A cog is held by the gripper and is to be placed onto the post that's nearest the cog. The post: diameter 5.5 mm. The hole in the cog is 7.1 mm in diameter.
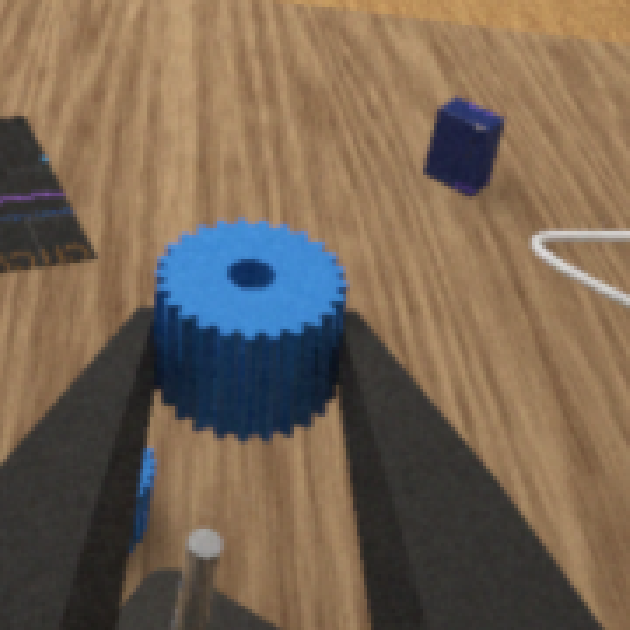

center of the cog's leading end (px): (245, 373)
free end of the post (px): (205, 542)
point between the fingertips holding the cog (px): (247, 341)
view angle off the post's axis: 42°
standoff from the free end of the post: 32.5 mm
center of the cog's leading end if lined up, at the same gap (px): (235, 380)
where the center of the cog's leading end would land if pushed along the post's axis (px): (214, 534)

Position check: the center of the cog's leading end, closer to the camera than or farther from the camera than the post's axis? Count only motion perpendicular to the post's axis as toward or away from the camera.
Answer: farther

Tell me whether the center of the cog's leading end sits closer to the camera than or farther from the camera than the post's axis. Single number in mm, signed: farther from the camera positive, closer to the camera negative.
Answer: 2.0

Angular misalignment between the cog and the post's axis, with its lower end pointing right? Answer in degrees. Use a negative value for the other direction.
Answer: 6

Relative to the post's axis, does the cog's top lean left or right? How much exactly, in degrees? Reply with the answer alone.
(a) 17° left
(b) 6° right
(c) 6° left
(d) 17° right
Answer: c
